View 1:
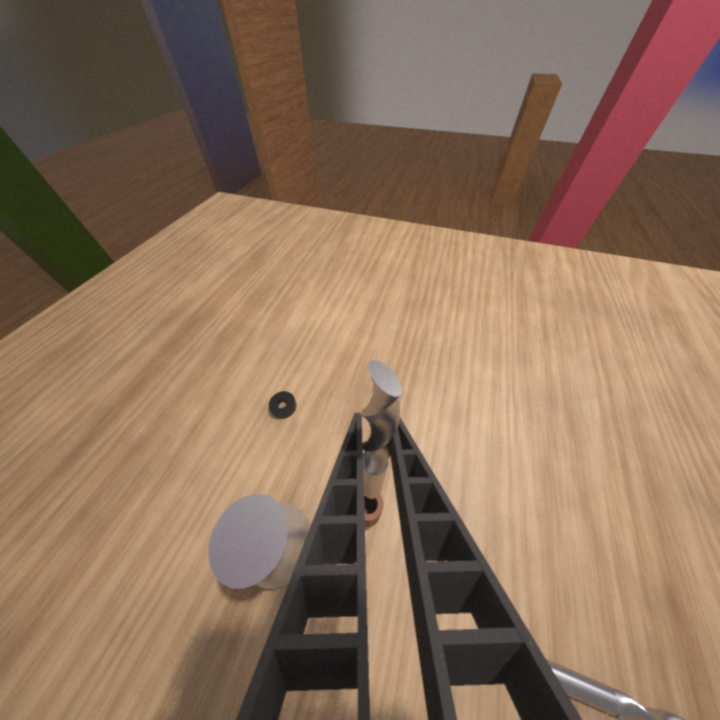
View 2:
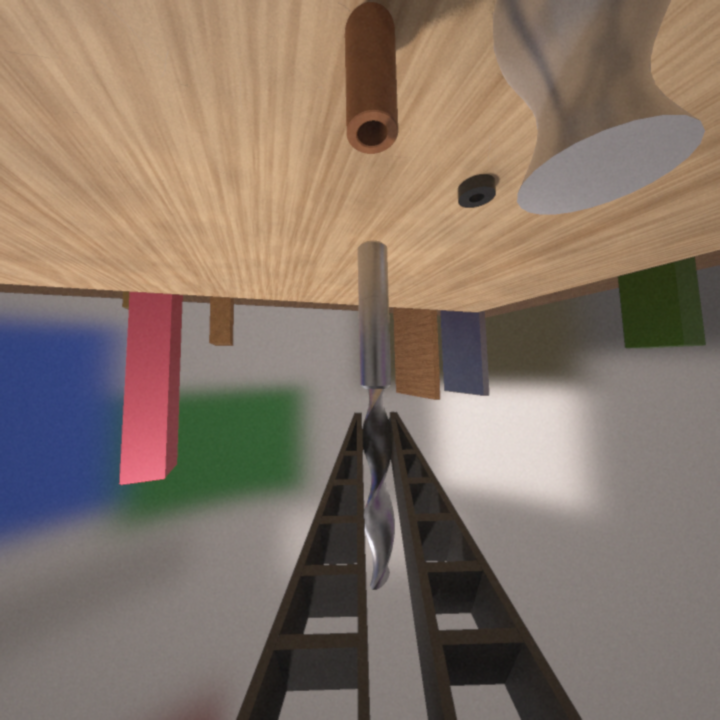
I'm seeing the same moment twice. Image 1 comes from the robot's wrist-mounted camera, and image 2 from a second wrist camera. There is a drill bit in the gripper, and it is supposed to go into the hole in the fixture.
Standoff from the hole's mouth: 41.1 mm

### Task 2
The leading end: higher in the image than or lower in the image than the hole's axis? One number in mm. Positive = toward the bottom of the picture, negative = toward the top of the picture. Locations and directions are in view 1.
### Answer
-2.0

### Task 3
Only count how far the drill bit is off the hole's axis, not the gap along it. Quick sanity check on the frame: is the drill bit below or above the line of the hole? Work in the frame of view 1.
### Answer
Above
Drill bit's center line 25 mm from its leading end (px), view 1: (373, 476)
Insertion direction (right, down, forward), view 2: [-0.02, -1.00, 0.08]
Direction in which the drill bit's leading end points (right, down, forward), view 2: [-0.02, -1.00, 0.08]
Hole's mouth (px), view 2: (372, 134)
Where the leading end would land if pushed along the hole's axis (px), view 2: (369, 139)
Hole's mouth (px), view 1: (368, 503)
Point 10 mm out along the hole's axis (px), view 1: (369, 501)
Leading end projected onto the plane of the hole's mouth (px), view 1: (370, 500)
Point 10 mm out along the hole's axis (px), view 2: (373, 160)
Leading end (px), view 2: (372, 245)
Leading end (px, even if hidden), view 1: (371, 487)

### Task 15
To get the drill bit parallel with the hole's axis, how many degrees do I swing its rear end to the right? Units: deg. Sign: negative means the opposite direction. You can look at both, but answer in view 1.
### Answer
0
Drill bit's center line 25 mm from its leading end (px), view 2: (373, 314)
